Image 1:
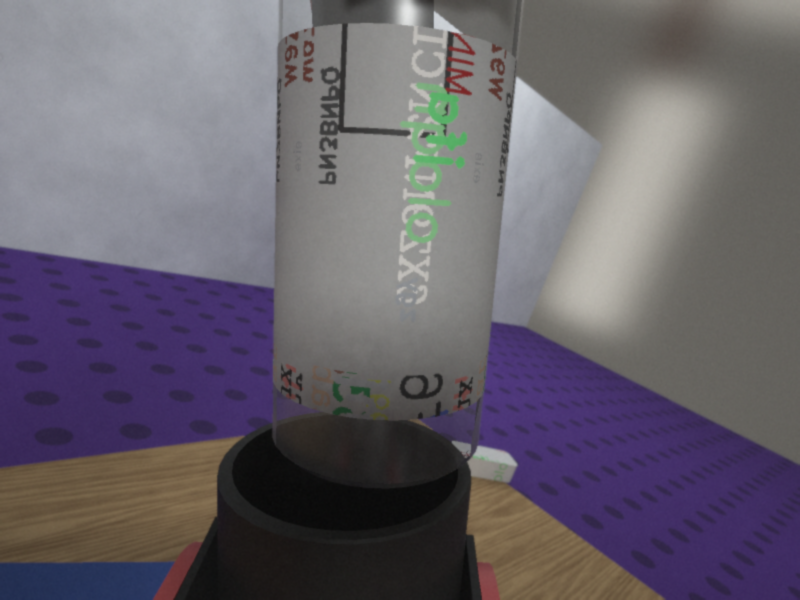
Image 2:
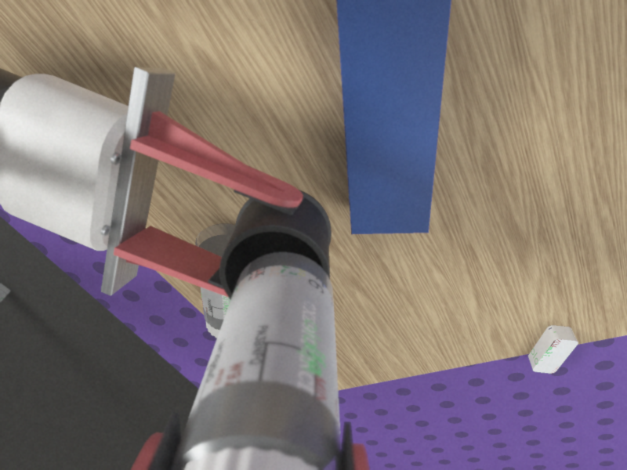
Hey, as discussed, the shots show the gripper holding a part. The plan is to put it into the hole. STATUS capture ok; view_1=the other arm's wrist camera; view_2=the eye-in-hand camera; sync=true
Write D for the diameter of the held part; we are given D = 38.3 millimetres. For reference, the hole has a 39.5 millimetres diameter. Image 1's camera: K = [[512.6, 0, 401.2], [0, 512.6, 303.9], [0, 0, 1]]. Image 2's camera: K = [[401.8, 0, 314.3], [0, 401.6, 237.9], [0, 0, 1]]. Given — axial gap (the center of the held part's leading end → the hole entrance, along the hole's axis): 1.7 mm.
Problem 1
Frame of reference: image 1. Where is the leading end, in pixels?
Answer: [376, 438]
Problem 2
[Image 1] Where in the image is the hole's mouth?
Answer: [347, 460]
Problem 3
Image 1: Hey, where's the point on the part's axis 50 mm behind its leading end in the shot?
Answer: [392, 165]
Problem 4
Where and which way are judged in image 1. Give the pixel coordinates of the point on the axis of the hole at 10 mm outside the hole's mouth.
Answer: [350, 408]
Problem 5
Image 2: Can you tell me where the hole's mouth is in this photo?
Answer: [274, 276]
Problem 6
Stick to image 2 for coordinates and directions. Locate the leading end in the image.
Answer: [285, 292]
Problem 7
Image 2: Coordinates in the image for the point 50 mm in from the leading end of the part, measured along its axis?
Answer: [271, 387]
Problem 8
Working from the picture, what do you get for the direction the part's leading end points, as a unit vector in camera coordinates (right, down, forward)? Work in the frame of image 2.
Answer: [0.01, -0.43, 0.90]
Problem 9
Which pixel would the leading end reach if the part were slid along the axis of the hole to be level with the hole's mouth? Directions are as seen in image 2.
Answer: [285, 289]
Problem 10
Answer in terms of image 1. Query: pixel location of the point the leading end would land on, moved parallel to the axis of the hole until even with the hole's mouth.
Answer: [375, 446]
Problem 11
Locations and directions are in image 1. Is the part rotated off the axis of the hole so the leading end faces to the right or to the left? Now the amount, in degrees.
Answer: 0°
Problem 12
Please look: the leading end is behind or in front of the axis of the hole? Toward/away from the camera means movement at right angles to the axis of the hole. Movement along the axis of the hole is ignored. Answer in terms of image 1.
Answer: Behind
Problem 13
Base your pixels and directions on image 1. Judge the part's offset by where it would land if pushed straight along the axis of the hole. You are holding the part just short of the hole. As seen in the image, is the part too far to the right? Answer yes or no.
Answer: Yes
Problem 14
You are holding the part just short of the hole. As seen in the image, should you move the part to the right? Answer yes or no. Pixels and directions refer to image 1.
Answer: No
